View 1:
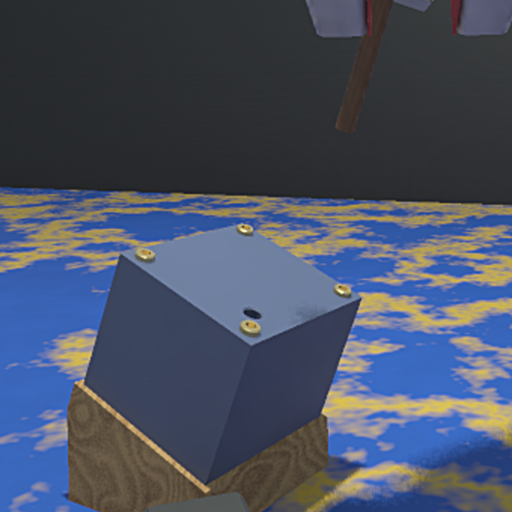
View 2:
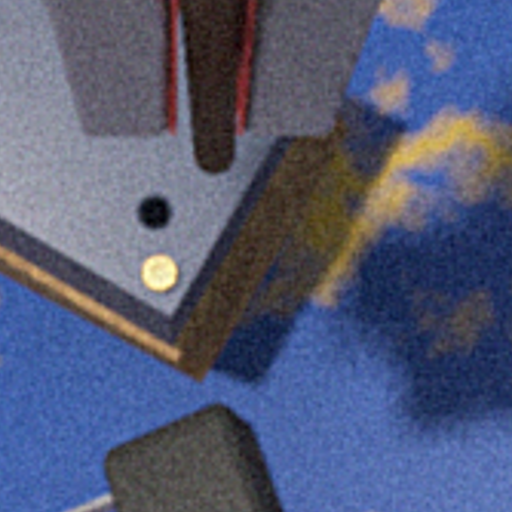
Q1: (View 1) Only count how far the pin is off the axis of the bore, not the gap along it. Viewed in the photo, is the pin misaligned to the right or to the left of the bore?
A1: Right

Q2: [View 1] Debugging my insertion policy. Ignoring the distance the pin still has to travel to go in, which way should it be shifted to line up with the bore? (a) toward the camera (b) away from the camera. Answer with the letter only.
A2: b

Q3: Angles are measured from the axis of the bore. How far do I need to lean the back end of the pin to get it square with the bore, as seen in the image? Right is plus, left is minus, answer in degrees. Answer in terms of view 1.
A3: 2°

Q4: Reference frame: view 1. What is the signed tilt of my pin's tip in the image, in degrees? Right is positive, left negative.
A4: 2°
